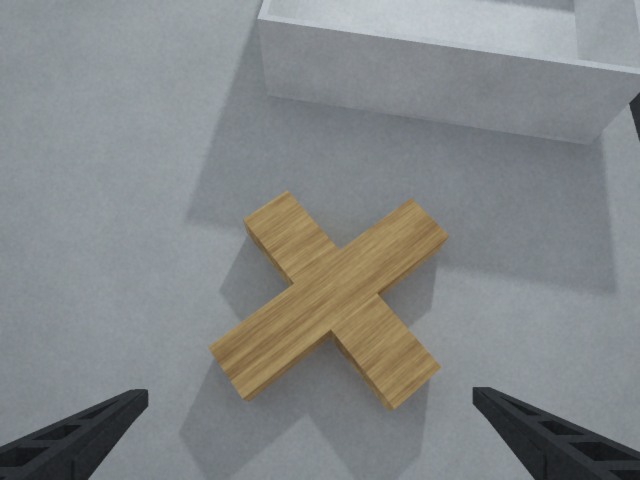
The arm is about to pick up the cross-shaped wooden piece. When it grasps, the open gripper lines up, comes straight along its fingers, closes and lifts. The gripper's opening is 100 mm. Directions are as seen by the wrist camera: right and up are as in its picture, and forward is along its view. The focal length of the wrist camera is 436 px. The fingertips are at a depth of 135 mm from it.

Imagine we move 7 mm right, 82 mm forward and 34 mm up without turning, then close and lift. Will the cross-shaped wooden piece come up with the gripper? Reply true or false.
true

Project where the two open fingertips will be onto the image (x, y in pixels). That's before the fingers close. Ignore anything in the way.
[228, 268] and [429, 268]
